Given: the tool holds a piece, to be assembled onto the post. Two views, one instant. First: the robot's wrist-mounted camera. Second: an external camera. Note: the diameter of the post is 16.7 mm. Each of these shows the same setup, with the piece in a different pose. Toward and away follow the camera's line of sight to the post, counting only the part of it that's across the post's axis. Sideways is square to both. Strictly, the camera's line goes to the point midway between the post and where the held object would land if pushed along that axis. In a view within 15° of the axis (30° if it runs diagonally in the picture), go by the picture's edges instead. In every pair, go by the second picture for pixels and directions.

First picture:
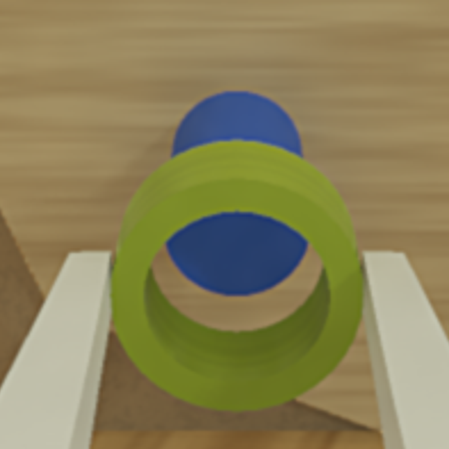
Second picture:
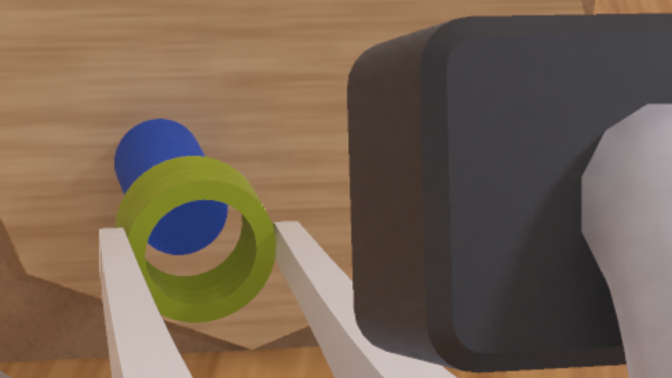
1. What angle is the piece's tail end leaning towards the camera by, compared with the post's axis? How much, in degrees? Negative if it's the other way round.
0
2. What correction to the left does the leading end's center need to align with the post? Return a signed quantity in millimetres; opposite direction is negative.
0.0
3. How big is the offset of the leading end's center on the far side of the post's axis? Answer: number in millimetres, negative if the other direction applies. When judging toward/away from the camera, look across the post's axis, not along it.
0.0
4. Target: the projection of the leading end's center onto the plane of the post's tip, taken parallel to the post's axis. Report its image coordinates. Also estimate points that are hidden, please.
(181, 211)

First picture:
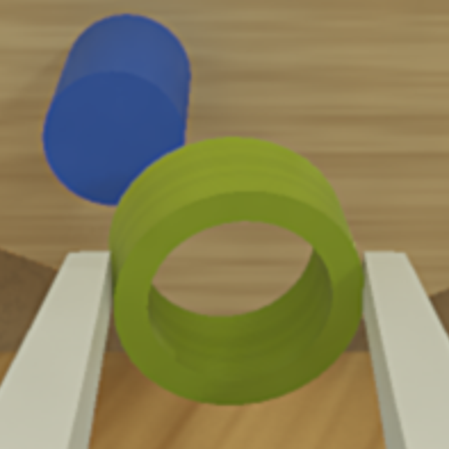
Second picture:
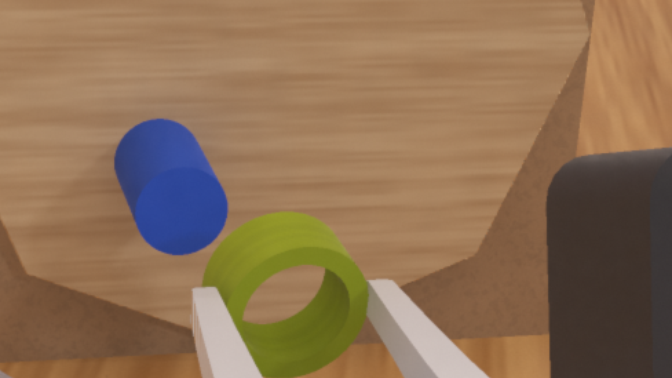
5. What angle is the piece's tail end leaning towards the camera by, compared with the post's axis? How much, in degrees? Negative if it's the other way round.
-10
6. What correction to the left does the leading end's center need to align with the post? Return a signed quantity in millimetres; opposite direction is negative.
9.1
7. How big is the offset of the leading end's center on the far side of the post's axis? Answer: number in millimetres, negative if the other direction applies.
11.7
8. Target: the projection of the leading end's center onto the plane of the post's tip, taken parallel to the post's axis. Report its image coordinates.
(253, 241)

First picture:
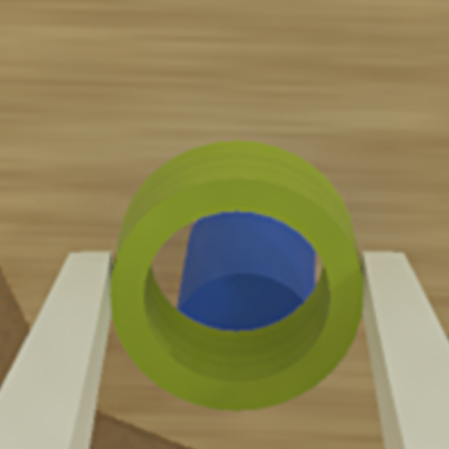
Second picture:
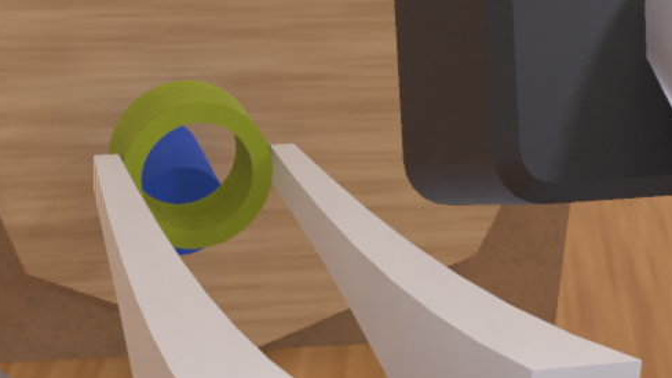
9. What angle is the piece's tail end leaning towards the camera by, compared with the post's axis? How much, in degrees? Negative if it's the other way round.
-1
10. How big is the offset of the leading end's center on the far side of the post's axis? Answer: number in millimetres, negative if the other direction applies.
-11.7
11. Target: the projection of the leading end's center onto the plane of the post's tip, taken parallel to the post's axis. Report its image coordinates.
(178, 144)

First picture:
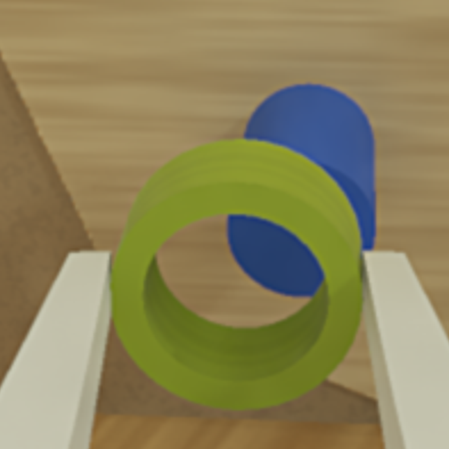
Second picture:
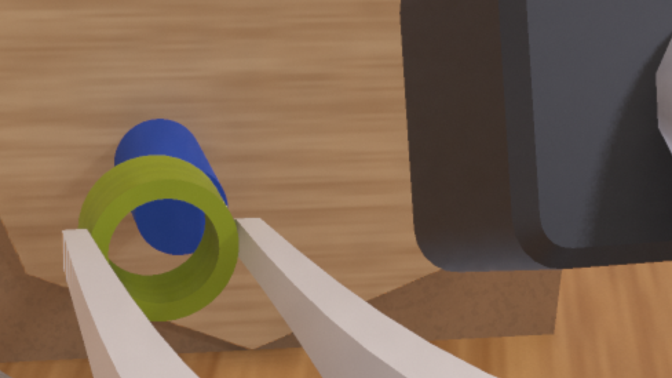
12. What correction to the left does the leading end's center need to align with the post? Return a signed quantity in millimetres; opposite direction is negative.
-5.8
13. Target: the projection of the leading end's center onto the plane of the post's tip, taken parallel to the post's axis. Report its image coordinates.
(147, 214)

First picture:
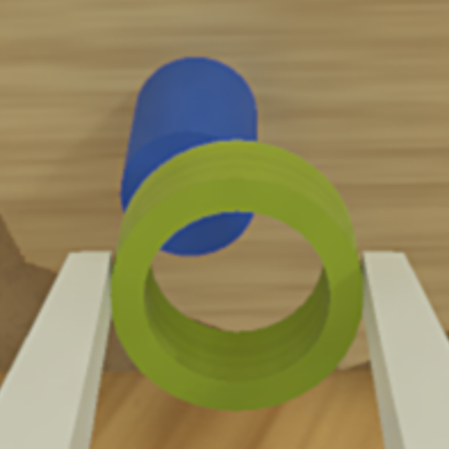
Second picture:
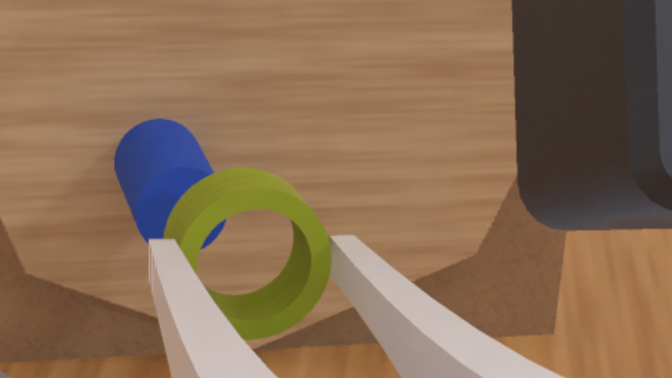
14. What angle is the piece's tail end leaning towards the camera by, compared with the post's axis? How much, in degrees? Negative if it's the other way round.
3
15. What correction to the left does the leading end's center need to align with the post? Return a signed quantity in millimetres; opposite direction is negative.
6.4
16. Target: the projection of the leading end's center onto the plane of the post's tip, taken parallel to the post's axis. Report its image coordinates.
(215, 198)
